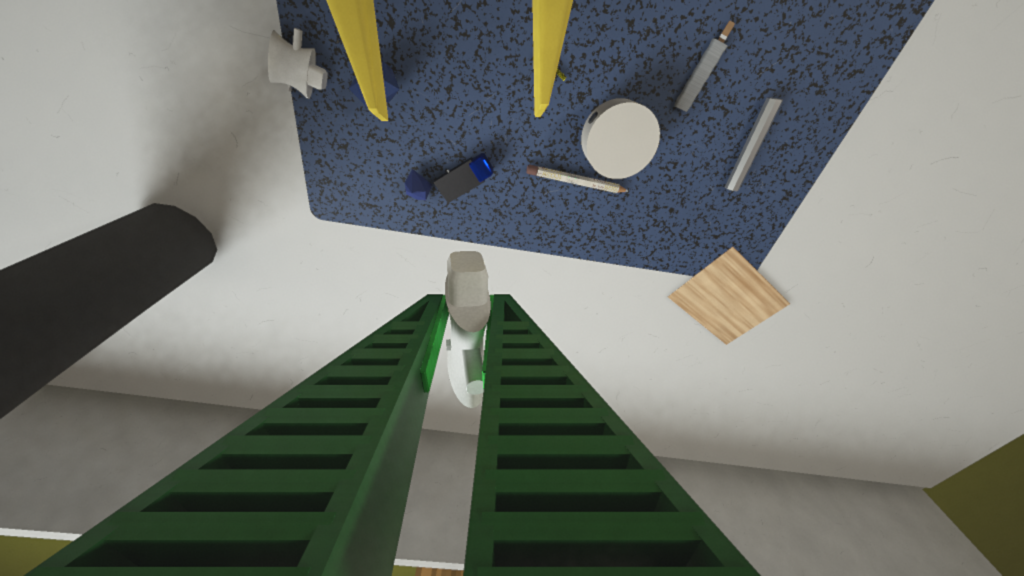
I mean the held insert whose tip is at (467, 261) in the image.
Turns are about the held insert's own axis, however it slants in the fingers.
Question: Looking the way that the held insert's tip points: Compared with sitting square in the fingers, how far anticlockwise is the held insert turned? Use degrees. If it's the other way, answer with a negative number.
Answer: -12

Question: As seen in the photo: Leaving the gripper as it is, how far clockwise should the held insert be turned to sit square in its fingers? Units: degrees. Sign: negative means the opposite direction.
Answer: 12

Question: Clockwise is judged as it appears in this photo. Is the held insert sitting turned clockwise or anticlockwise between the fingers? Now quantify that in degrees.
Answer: Anticlockwise, 12°

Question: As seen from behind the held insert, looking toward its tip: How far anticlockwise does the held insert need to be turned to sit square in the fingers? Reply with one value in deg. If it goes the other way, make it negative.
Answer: 12
